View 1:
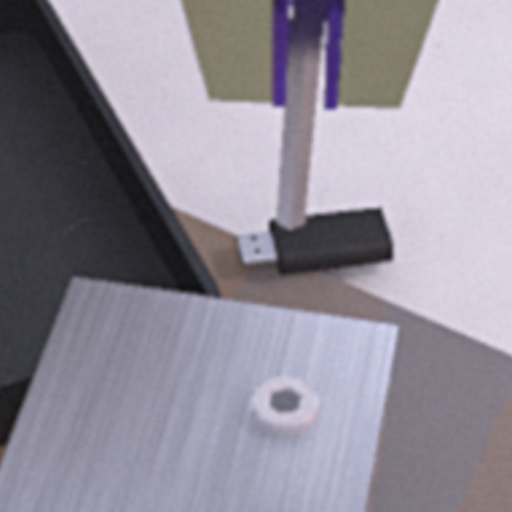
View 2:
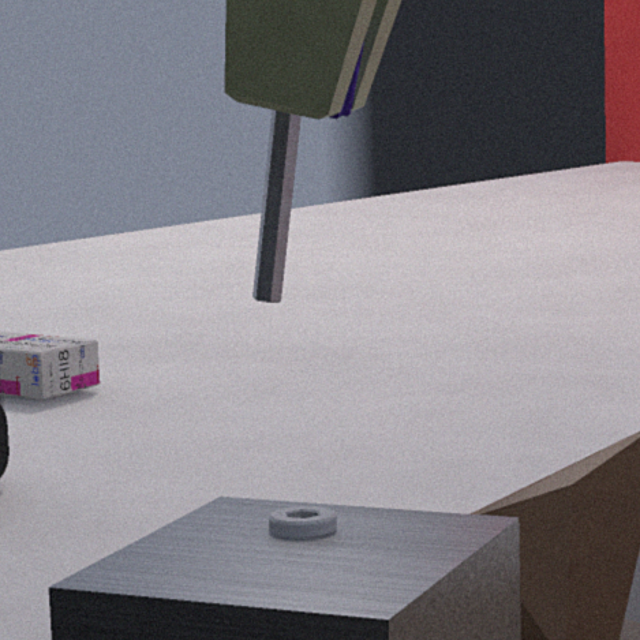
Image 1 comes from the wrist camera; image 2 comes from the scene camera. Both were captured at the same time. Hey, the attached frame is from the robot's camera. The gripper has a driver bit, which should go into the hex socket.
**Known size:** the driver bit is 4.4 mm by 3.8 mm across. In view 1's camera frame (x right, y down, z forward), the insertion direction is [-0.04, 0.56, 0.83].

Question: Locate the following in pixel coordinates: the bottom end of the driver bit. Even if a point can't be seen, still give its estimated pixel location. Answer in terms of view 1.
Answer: (290, 217)
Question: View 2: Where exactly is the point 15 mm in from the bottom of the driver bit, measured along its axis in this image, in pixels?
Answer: (277, 197)
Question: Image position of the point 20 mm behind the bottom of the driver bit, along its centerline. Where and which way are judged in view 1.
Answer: (300, 103)
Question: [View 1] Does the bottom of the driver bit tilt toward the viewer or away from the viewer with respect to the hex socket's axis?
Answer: away
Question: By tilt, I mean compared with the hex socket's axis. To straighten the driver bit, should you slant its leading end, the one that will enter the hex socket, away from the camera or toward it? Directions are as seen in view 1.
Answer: toward
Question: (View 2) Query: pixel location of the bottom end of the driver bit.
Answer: (266, 301)
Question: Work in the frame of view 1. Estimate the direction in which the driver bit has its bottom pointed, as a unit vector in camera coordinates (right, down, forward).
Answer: [-0.08, 0.44, 0.89]
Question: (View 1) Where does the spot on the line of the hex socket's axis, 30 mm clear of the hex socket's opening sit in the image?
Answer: (288, 247)
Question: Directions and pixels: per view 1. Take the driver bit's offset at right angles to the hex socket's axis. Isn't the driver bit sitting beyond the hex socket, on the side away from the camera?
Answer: Yes
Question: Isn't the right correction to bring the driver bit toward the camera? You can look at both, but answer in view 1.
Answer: Yes
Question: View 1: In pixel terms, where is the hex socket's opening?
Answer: (284, 399)
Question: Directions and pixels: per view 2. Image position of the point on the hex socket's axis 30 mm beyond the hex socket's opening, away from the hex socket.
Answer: (295, 310)
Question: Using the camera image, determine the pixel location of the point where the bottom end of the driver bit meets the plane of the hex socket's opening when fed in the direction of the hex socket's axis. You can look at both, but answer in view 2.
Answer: (274, 512)
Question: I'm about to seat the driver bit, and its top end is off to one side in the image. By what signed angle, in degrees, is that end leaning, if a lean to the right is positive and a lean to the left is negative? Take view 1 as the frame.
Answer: 2°
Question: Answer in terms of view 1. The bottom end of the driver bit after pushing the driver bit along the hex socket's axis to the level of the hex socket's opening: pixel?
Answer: (285, 378)
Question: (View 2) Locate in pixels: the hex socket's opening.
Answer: (302, 513)
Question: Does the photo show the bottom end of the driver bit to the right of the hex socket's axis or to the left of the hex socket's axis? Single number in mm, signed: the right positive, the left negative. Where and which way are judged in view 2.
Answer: -4
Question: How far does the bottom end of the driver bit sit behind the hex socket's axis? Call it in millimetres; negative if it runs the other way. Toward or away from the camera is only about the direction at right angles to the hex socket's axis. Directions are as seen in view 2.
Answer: 1
